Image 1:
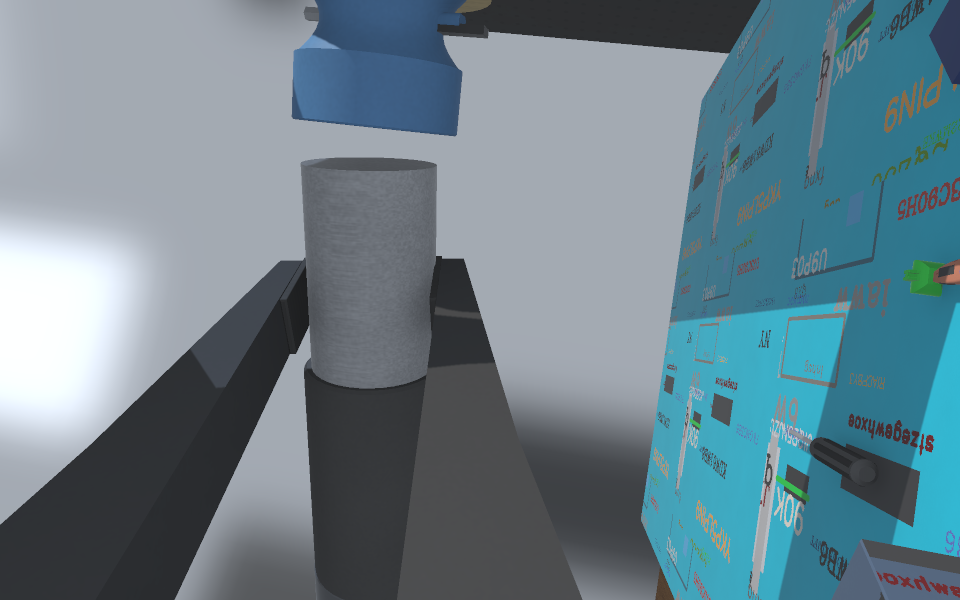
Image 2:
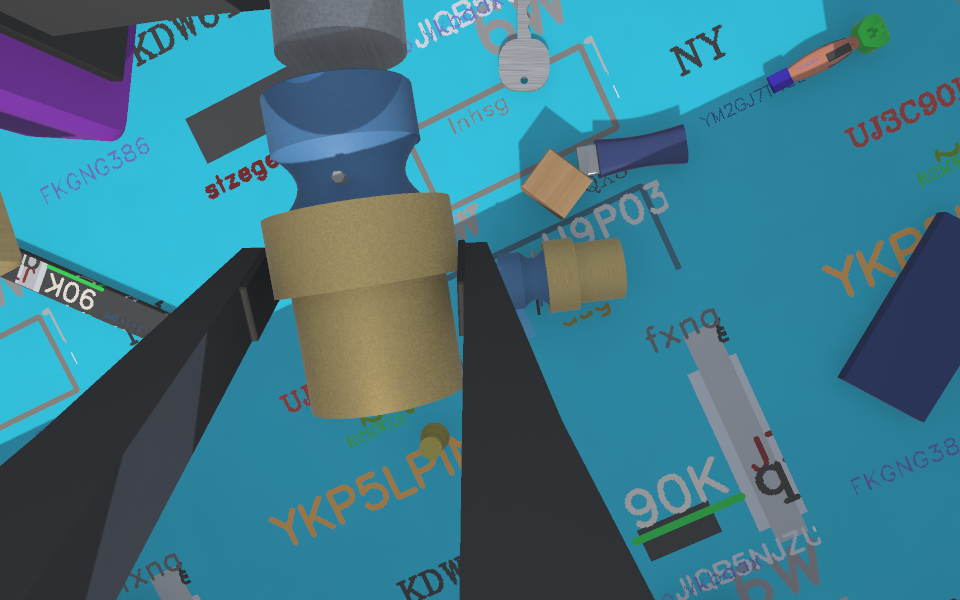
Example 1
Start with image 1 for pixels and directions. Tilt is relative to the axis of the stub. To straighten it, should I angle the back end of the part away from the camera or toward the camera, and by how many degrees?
Toward the camera, 3 degrees
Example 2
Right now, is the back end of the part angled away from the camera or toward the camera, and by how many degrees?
Away from the camera, 3 degrees
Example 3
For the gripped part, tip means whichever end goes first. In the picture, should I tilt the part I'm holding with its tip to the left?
No
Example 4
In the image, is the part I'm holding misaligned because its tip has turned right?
No
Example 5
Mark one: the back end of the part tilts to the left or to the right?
right
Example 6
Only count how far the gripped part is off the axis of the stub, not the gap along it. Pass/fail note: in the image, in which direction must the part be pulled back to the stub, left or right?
Left
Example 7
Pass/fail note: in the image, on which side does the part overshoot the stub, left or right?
Right
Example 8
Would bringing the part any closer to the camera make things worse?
Yes
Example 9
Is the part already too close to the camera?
Yes
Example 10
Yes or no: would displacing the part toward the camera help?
No
